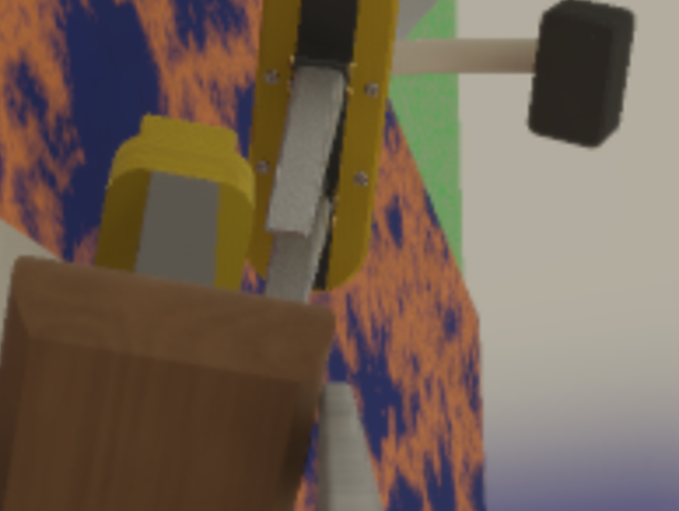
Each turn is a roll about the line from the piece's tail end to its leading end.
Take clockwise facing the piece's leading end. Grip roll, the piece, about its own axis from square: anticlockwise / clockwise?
anticlockwise
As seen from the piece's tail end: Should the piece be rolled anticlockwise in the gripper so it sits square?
yes
